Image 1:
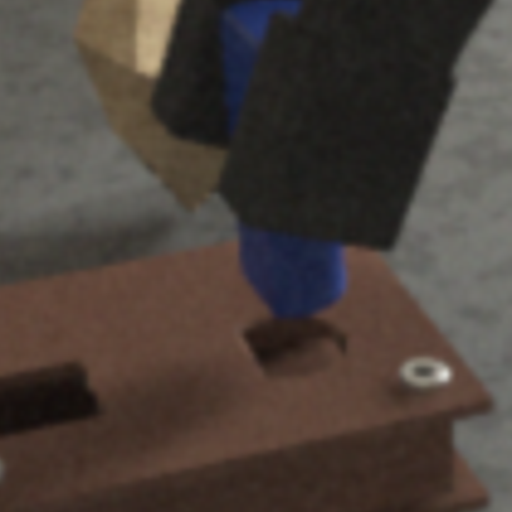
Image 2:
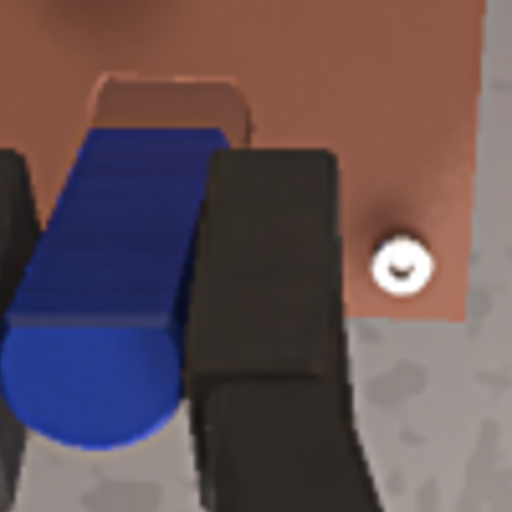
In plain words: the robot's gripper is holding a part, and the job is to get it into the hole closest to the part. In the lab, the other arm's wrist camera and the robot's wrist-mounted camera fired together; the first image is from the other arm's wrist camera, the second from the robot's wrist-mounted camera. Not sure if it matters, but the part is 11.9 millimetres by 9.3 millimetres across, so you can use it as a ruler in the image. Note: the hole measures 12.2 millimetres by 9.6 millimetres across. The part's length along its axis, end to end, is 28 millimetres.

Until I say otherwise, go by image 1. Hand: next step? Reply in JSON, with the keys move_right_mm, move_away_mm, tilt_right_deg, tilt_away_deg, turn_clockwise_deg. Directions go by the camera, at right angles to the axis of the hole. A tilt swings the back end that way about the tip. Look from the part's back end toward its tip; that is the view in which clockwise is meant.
{"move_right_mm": -0.7, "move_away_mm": -0.2, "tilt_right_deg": 0, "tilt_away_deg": 0, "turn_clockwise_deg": 3}
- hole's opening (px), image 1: (284, 345)
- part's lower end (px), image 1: (288, 292)
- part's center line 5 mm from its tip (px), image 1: (285, 249)
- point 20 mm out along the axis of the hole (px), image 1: (273, 169)
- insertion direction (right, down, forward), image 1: [0.03, 0.74, 0.67]
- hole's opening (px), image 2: (169, 124)
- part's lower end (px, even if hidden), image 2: (157, 166)
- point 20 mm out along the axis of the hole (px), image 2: (129, 243)
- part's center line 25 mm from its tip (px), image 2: (100, 340)
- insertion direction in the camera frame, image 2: [0.00, -0.28, 0.96]
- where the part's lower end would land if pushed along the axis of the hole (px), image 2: (169, 133)
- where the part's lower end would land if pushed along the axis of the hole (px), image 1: (291, 344)
